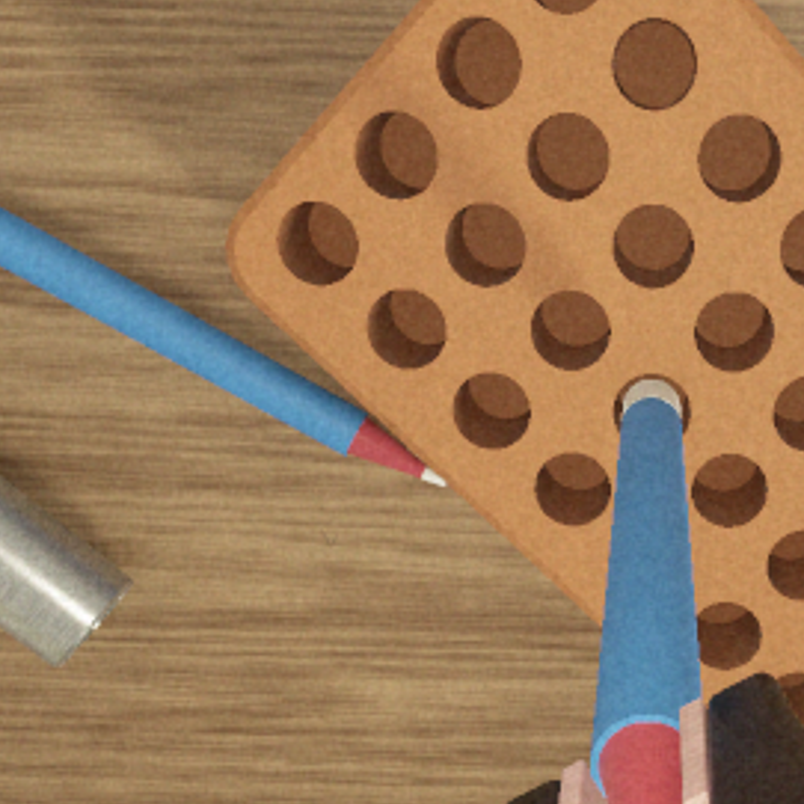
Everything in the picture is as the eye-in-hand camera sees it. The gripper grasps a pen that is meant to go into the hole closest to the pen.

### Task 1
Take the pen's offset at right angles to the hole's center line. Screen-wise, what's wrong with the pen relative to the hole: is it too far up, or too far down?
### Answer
It's too far up on the screen.
